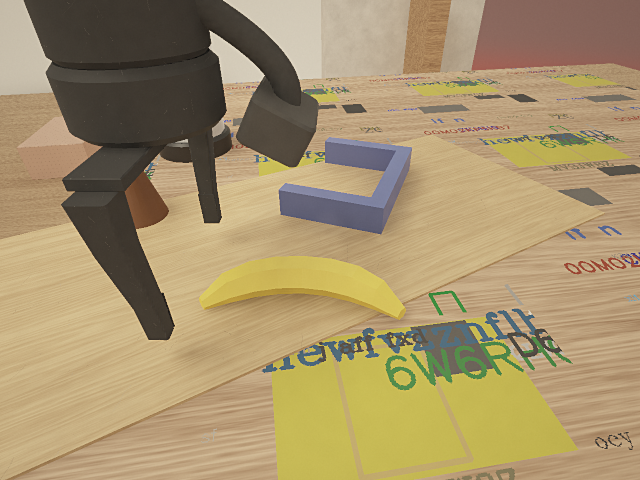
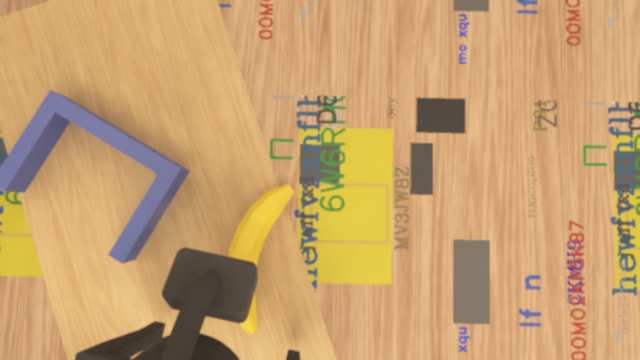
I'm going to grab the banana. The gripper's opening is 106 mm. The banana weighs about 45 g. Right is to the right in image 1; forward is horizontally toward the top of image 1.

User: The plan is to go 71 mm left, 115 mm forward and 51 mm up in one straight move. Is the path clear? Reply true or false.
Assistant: true
